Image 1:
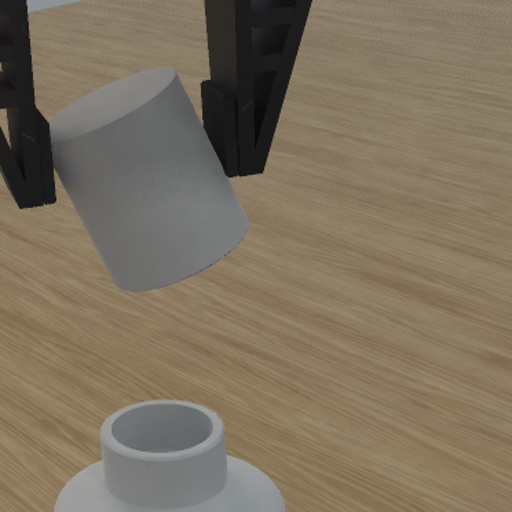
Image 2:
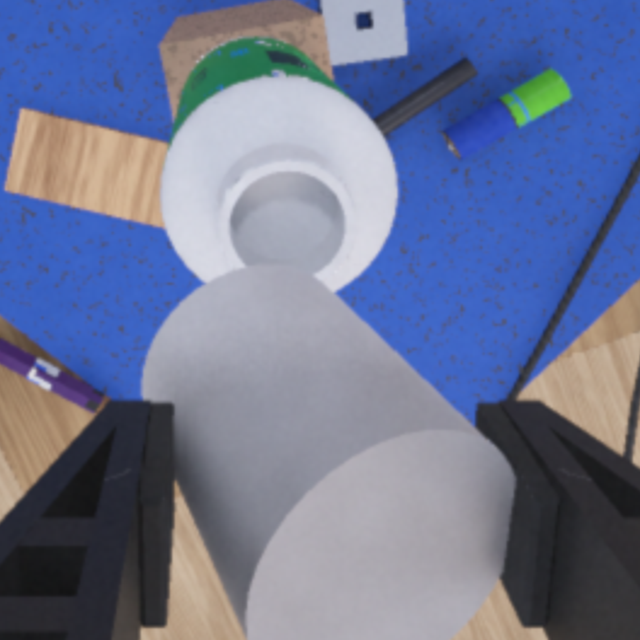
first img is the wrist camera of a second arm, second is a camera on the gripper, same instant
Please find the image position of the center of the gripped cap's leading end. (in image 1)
(180, 251)
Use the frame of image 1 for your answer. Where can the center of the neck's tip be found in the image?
(161, 427)
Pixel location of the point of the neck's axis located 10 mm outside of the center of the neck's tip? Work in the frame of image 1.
(158, 376)
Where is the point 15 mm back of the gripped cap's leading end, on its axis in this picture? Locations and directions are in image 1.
(143, 178)
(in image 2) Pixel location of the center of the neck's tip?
(287, 227)
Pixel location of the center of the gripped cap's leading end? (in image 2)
(248, 364)
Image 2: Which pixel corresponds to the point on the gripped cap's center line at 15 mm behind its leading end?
(307, 447)
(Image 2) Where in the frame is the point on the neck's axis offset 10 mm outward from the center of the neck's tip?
(294, 251)
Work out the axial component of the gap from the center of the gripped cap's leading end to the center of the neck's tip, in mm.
29.9
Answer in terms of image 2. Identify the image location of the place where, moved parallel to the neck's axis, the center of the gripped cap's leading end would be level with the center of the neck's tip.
(239, 265)
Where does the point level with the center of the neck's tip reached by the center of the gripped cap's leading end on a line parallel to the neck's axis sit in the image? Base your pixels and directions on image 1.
(191, 405)
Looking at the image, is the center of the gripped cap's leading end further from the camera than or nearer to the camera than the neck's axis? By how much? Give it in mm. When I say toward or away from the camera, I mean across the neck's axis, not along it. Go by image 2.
4.9 mm further
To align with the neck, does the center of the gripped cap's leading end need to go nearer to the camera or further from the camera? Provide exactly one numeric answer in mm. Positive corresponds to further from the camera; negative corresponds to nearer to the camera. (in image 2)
-4.9
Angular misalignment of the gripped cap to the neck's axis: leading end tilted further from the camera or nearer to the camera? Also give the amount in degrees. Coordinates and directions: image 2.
9° nearer
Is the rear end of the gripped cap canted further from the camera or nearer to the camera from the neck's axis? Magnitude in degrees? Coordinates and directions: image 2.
9° further
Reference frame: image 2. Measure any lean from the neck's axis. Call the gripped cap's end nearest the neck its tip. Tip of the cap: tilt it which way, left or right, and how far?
19° to the right
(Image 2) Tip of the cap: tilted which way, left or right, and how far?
19° to the left
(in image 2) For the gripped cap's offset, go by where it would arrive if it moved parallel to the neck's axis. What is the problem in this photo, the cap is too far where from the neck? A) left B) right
A
